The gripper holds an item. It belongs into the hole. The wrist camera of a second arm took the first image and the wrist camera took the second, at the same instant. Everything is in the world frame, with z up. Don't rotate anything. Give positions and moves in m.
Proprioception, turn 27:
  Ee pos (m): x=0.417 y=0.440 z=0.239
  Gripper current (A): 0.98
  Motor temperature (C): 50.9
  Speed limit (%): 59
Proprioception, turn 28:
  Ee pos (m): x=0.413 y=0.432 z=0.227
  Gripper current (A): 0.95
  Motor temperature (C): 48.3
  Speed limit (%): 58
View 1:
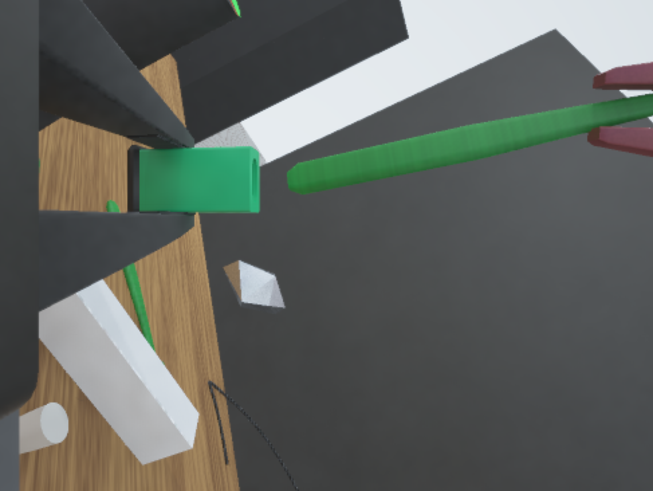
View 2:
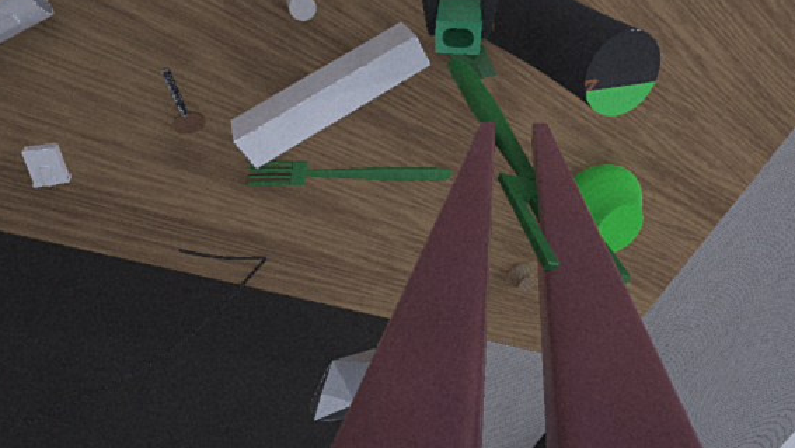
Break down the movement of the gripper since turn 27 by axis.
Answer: x=-0.004 y=-0.008 z=-0.012

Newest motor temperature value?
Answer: 48.3 C
